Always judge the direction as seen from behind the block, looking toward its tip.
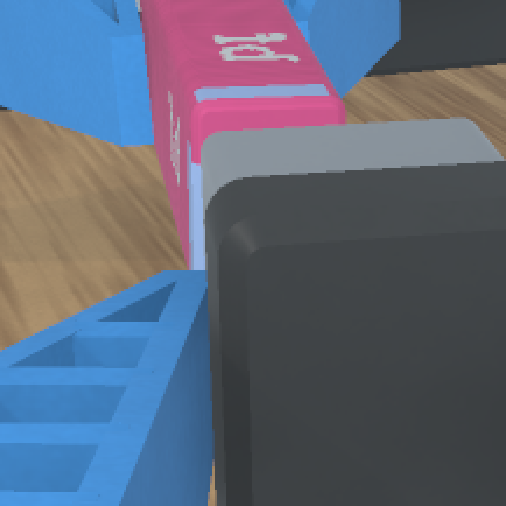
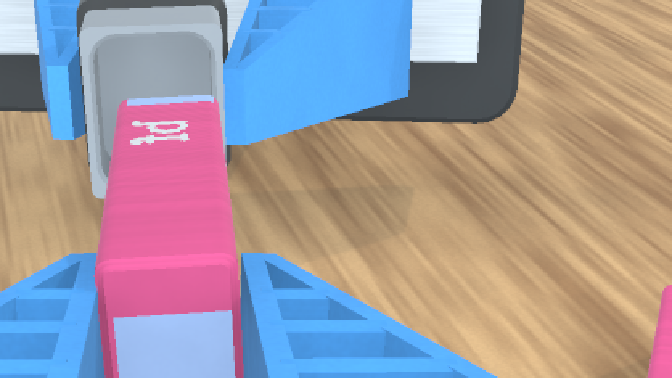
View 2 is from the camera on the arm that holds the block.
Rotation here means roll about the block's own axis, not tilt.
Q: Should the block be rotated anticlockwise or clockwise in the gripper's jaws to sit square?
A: Clockwise
